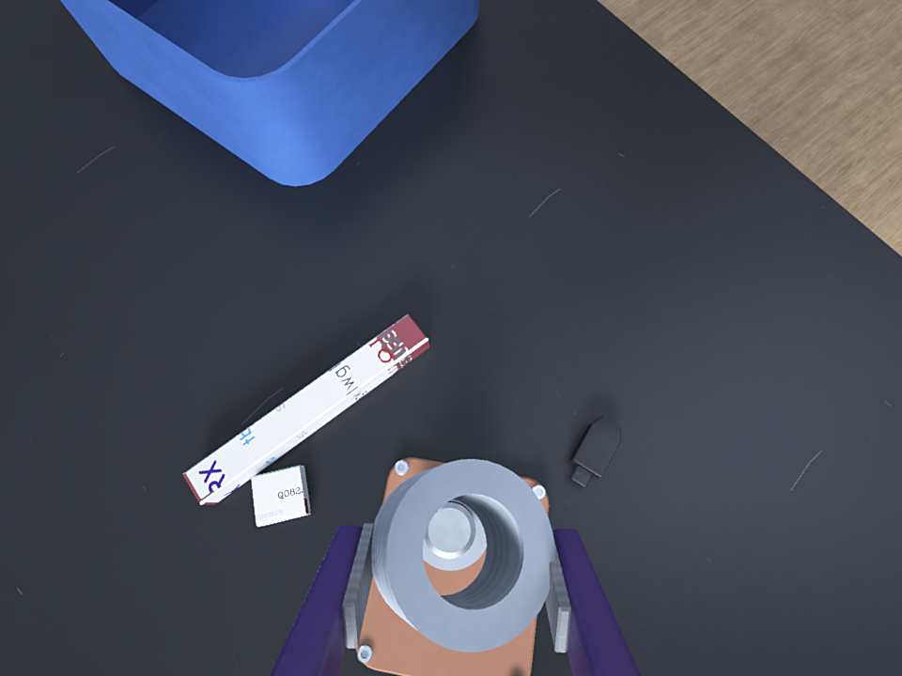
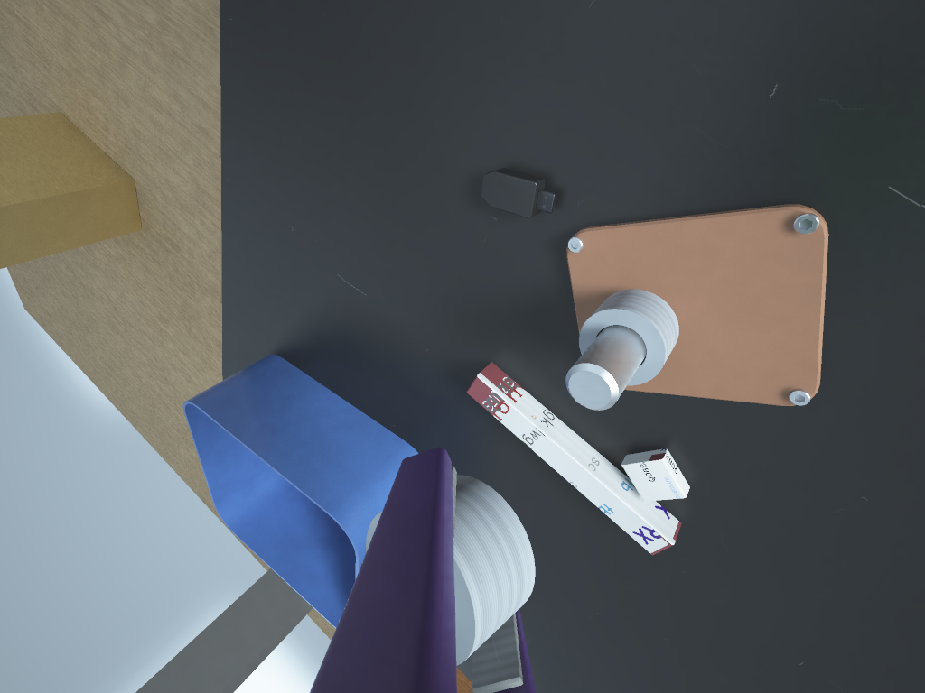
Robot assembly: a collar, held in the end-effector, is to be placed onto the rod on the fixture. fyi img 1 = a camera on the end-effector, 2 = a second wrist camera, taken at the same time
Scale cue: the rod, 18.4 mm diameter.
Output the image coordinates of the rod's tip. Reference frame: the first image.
(449, 530)
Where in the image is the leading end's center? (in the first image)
(444, 545)
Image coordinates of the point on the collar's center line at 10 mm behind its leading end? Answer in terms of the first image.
(458, 547)
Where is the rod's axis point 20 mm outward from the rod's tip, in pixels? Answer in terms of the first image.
(448, 533)
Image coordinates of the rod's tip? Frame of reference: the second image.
(589, 389)
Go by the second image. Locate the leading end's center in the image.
(477, 542)
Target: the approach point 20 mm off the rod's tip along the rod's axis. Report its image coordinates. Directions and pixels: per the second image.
(564, 423)
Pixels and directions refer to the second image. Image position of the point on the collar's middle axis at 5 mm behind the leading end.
(462, 552)
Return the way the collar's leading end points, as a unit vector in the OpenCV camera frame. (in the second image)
[0.67, -0.17, 0.72]
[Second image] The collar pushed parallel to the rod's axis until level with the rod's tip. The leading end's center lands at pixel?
(589, 390)
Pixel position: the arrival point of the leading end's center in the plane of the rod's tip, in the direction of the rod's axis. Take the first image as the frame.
(449, 530)
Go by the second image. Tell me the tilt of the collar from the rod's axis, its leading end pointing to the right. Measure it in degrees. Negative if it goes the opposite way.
14
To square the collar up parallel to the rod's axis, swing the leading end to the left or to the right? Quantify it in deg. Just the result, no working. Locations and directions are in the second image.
14° left
